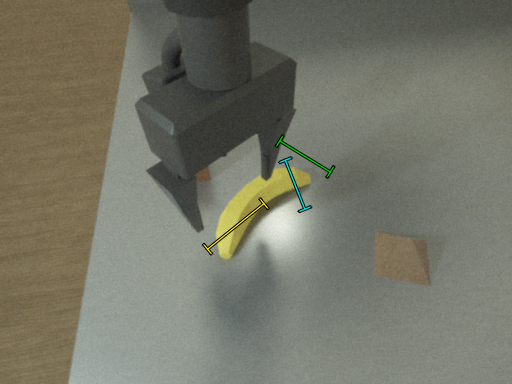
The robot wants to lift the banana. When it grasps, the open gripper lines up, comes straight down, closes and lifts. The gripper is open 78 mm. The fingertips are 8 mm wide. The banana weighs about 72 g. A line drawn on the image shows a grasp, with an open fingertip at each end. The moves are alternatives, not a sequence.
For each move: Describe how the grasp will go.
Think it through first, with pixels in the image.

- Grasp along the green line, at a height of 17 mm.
Open fingertips: [279, 141] and [330, 171]
Way in: clear.
Between the pads: nothing. They close 19 mm to the side of it.
Answer: The fingers miss it, and close on air.

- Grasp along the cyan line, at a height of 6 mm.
Open fingertips: [285, 160] and [304, 209]
Way in: clear.
The fingers overlap it by 17 mm from their tips.
Width at the pads: 26 mm
Once gripped, the pads press on it about 10° from head-on.
Weight: about 72 g
Center of mass: [257, 199], 54 mm horizontally from the middle of where it's gripped
The pads can hold that.
Answer: It's held firmly, and lifts cleanly.
